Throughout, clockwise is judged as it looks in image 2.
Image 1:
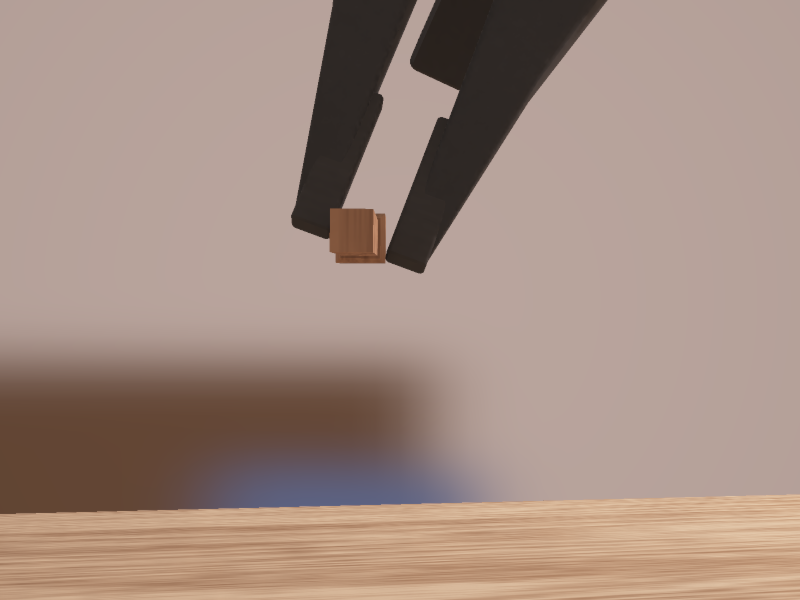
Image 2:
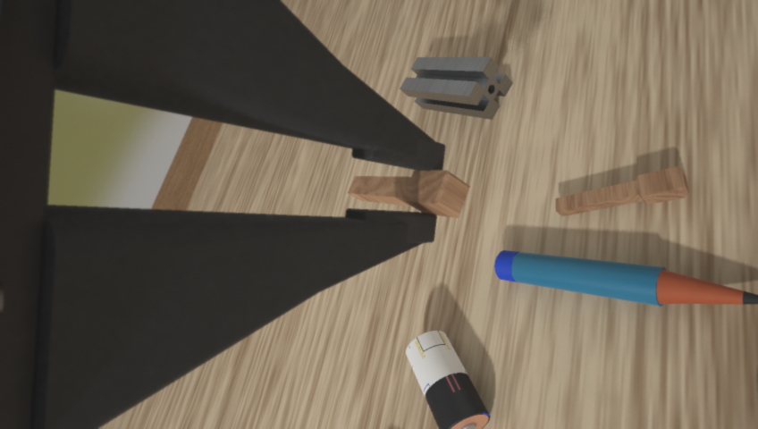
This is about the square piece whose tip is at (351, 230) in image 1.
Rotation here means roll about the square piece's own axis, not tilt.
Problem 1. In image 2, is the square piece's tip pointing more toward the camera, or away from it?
away
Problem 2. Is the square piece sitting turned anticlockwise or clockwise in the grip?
clockwise
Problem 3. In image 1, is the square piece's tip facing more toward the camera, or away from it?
toward
